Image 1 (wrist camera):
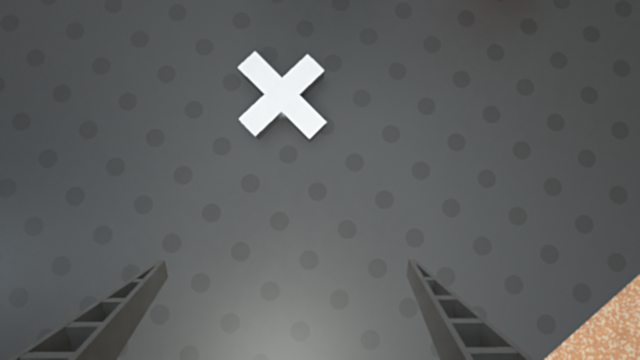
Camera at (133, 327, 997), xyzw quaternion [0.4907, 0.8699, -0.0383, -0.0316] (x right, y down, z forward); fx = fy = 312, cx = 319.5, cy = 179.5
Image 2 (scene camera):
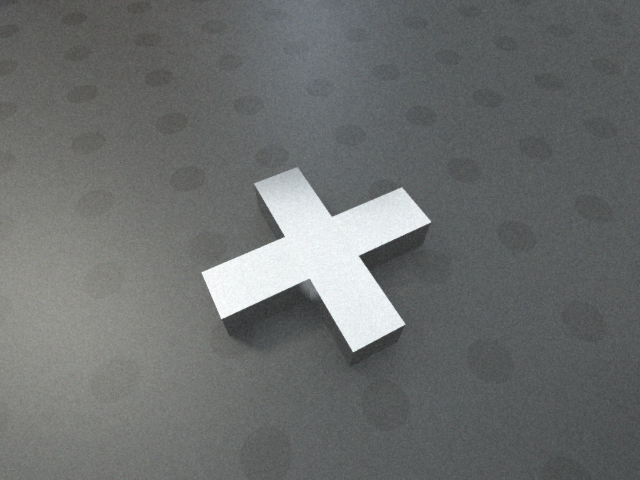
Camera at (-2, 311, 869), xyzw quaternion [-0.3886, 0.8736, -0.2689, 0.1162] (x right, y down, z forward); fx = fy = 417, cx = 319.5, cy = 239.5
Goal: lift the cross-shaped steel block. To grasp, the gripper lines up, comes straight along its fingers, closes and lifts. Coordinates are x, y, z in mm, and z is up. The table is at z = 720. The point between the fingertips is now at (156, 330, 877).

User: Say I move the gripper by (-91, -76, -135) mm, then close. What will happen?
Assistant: The fingers miss it, and close on air.
